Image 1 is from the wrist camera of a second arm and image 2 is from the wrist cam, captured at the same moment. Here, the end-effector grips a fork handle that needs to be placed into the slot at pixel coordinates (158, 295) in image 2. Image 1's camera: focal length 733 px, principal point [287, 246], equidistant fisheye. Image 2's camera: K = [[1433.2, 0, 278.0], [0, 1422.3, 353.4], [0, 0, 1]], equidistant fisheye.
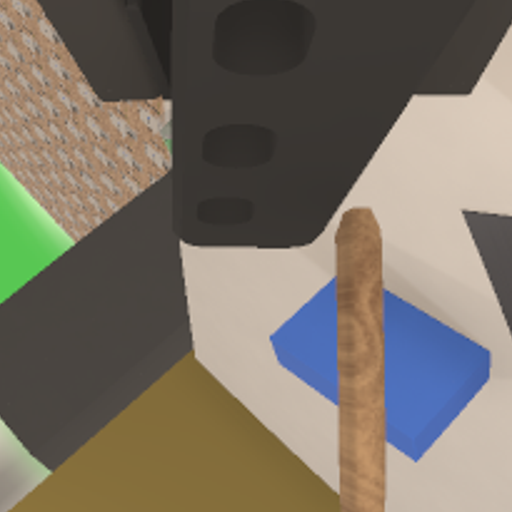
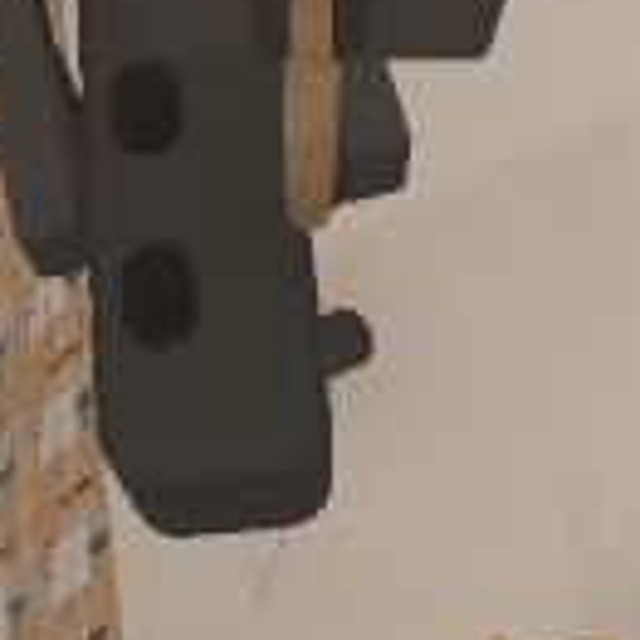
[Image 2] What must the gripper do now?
Tilt the fork handle's tail end 9° farther from the camera, pivoting on its leading end. Turn it 7° counterclockwise, as seen from its tail end. Shift the fork handle 23.1 mm left and 9.2 mm closer to the camera. Then slide it straight in.
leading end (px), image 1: [357, 210]
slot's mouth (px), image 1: [225, 211]
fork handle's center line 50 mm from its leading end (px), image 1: [362, 493]
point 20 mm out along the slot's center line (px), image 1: [226, 317]
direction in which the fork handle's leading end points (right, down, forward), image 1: [-0.02, -0.99, 0.12]
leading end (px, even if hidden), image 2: [309, 199]
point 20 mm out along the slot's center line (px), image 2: [139, 236]
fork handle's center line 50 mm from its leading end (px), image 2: [311, 61]
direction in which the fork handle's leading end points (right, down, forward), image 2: [0.02, 0.19, 0.98]
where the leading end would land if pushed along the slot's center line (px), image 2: [310, 208]
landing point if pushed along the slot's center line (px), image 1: [356, 195]
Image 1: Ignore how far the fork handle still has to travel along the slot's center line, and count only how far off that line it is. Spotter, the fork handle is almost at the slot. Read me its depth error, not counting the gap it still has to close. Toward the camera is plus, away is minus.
+7.3 mm
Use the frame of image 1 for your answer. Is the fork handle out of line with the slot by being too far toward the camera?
Yes
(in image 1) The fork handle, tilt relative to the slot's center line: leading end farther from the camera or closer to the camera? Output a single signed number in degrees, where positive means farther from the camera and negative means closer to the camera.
-9
